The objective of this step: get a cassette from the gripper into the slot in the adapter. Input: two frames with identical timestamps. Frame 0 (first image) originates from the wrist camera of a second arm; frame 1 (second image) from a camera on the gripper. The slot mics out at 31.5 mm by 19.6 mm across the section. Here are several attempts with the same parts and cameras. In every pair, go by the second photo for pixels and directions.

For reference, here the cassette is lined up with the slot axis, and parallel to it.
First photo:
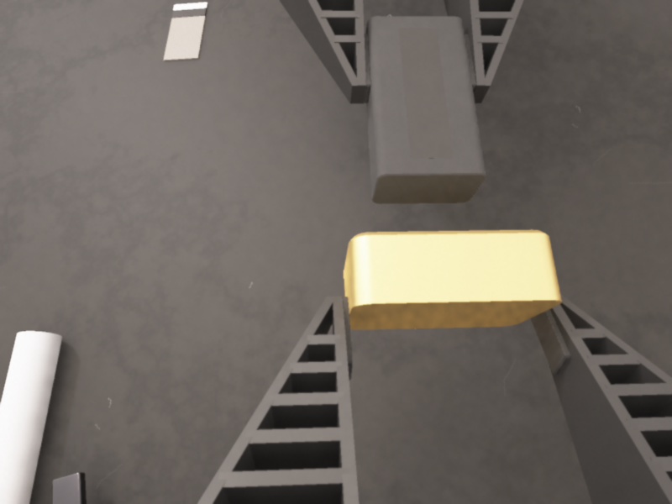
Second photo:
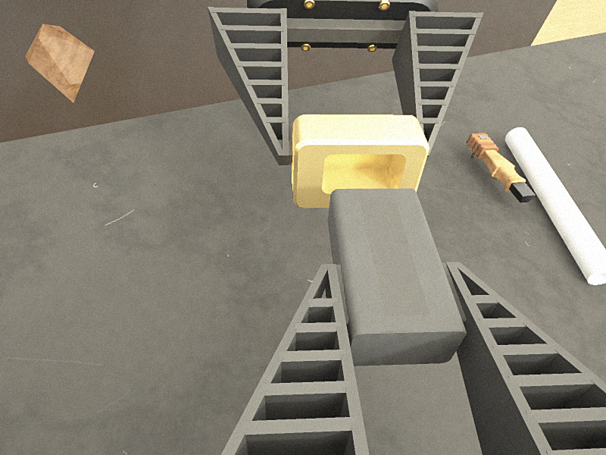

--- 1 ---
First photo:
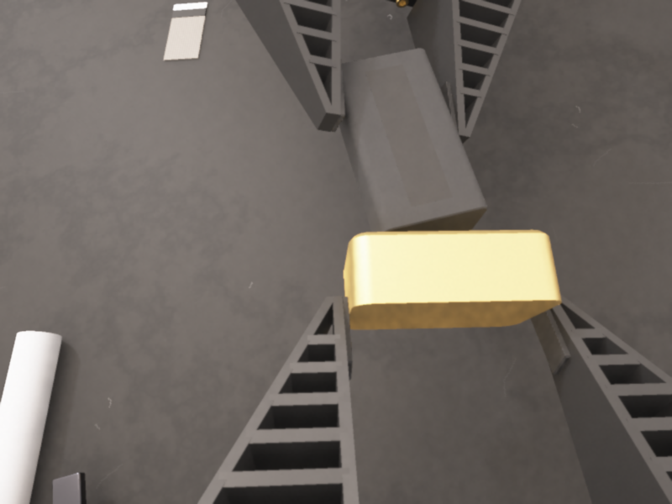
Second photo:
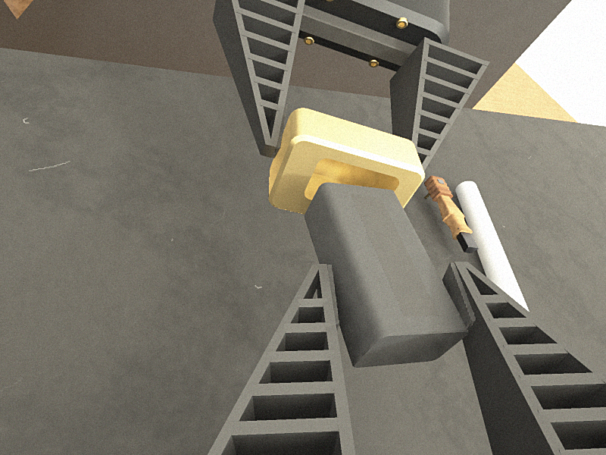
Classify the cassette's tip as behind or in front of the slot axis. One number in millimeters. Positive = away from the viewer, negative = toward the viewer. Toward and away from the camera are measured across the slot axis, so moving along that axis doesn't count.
1.6
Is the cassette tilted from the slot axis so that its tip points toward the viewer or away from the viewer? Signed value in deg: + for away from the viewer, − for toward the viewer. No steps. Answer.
-7

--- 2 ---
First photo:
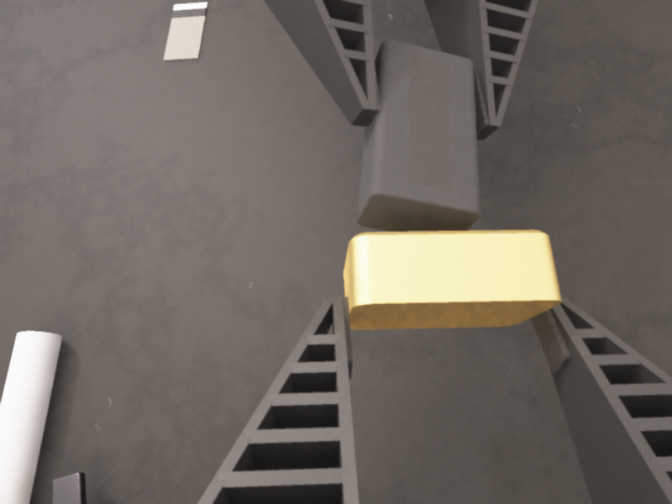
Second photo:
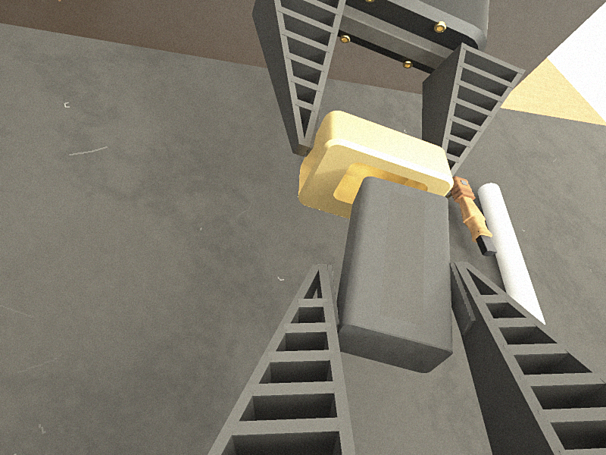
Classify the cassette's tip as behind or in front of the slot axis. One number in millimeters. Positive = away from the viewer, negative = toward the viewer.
-0.5
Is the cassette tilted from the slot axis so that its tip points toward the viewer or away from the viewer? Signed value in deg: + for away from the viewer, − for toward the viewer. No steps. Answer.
-1

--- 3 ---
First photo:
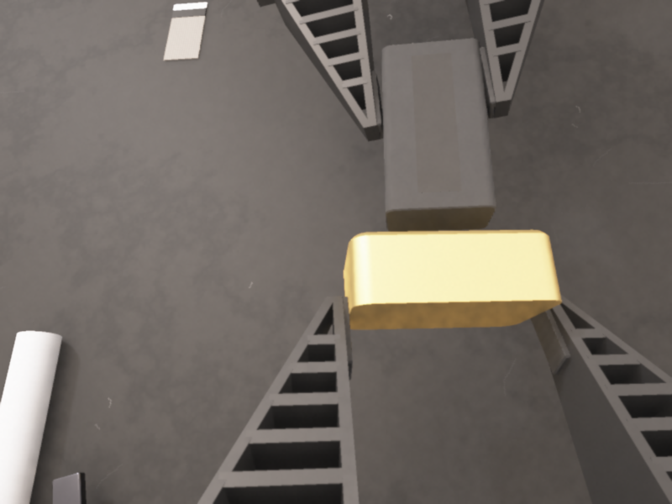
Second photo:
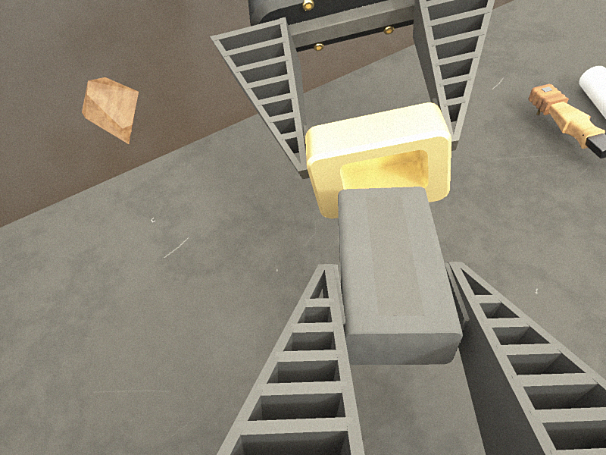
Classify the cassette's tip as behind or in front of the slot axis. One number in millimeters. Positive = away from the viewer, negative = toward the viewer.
3.7
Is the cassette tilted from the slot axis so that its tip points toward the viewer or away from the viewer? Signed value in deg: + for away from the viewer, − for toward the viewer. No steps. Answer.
2
